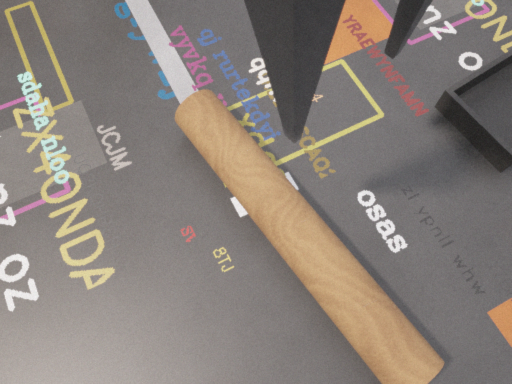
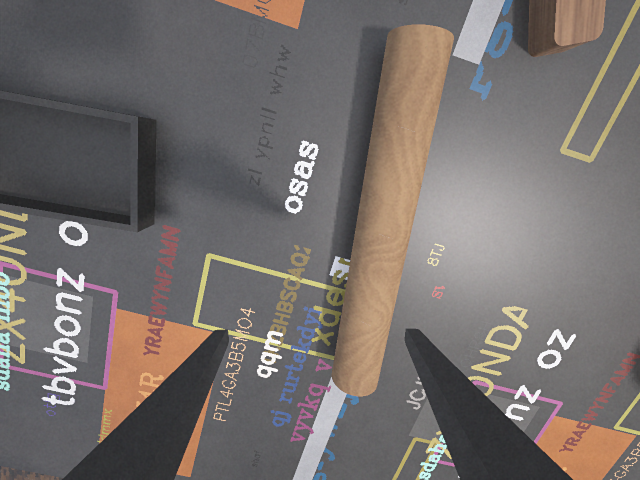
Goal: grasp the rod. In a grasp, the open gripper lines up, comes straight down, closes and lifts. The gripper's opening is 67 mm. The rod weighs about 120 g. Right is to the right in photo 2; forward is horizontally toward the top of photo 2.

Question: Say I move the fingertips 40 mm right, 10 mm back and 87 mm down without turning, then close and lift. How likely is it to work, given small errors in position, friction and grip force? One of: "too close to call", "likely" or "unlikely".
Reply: likely

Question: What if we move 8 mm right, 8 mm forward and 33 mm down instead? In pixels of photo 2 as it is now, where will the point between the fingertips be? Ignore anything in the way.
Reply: (332, 278)
